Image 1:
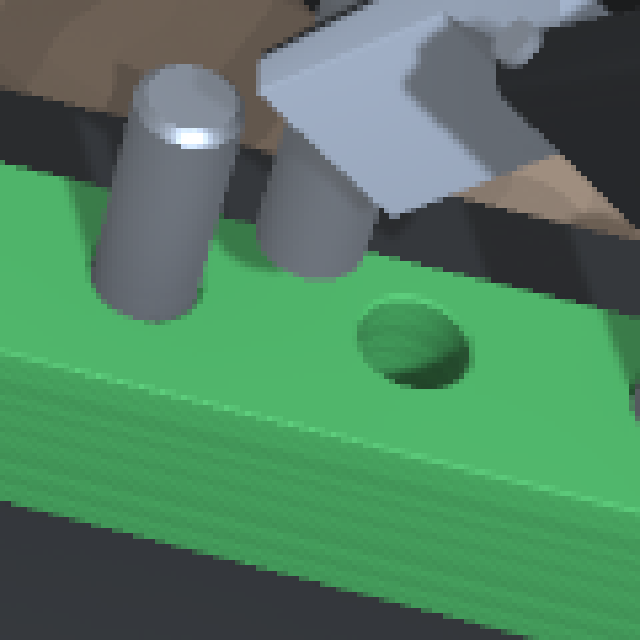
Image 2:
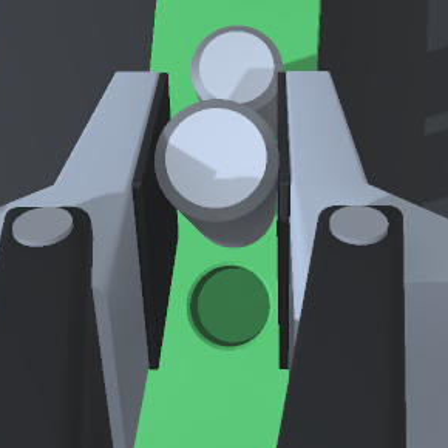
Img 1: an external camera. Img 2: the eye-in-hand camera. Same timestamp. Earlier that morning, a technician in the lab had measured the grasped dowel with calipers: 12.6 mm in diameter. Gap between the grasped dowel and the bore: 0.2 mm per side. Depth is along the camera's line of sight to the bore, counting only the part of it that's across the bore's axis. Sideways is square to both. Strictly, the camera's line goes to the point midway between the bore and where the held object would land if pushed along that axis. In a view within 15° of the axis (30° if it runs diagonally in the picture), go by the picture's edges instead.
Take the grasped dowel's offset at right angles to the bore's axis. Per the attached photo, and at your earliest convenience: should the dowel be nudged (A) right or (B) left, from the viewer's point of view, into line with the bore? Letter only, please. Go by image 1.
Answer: A
